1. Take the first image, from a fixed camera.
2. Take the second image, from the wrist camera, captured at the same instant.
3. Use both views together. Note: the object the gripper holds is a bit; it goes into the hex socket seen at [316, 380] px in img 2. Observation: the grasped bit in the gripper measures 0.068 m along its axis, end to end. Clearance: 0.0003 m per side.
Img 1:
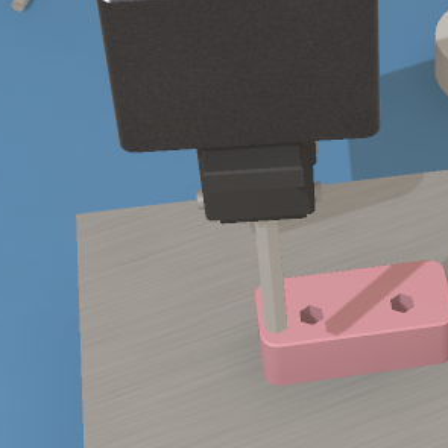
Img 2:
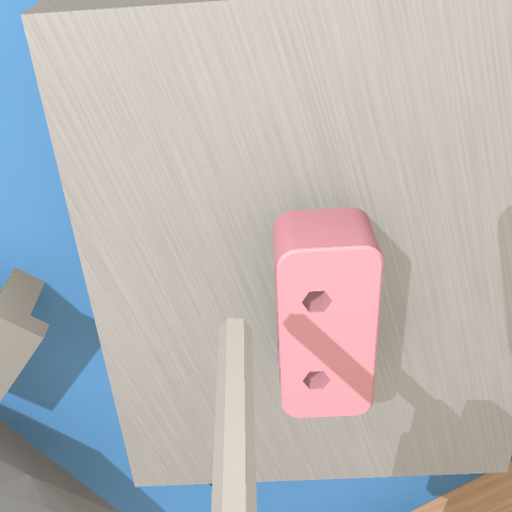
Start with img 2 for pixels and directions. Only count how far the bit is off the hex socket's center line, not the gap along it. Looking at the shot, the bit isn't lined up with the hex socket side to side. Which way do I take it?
Right

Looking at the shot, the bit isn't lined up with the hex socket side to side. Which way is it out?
Left

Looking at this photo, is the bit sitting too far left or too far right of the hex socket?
It's sitting too far left.

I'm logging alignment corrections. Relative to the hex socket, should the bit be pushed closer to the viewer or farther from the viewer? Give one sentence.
It should be pushed farther from the viewer.
